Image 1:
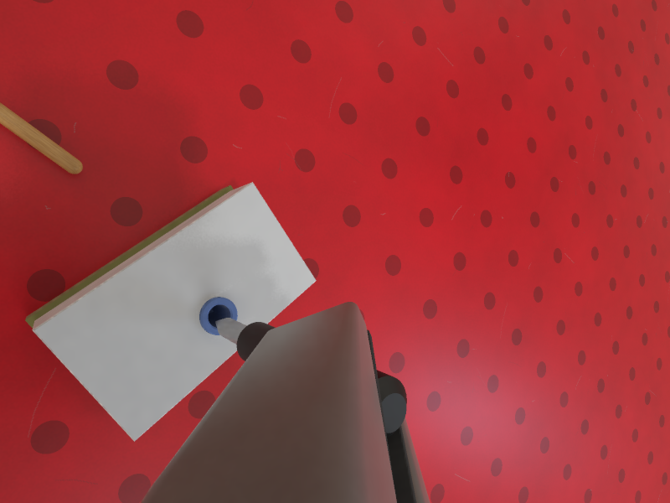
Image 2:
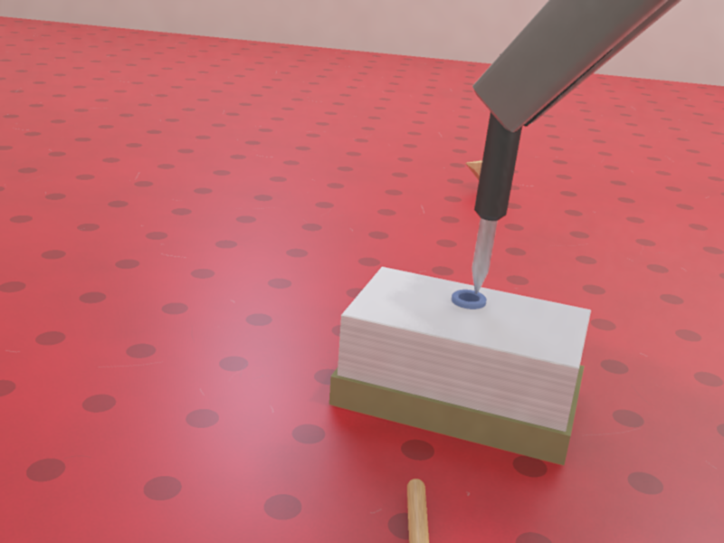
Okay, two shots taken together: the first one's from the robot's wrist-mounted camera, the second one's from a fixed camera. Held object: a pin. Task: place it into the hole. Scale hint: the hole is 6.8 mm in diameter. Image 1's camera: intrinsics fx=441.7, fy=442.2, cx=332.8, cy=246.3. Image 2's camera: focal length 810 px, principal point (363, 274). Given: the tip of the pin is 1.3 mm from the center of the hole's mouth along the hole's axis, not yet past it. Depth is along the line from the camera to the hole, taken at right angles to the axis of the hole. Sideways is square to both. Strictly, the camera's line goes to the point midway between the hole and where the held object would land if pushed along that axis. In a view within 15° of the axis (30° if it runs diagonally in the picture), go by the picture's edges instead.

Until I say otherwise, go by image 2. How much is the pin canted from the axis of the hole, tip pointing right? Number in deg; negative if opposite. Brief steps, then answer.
Tip at (476, 293)
30 mm back along its center line: (492, 201)
If it were straight, that would be at (488, 203)
The difference has a component of 2.8 px right
At about 3.37 px/mm, that's 2.8 / 3.37 = 0.8 mm
Its back end leans asin(0.8 / 30) = 2° that way, so its tip points left
Answer: -2
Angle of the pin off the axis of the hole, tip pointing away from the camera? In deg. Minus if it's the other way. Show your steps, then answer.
If it were straight, the pin would be seen about 65° from end-on
It's seen about 69° from end-on
Its back end leans 69 - 65 = 4° away from the camera, so its tip points toward the camera
Answer: -4
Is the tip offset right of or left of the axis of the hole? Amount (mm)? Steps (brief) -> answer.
Tip at (476, 293), hole at (469, 296)
Gap along the axis ≈ 1.3 mm
Pushed straight in, it lands at (475, 297)
Its miss has a component of 6.4 px right
Scale that way ≈ 3.2 px/mm
Offset = 6.4 / 3.2 = 2.0 mm
Answer: Right, 2.0 mm
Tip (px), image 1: (216, 322)
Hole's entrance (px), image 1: (220, 316)
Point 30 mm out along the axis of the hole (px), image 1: (261, 328)
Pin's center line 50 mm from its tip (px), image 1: (306, 368)
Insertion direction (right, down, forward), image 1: [-0.54, 0.03, 0.84]
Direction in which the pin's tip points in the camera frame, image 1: [-0.57, -0.04, 0.82]
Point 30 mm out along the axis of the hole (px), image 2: (481, 206)
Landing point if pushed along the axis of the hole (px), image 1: (215, 321)
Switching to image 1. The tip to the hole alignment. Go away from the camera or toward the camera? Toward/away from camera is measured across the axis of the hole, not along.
Away
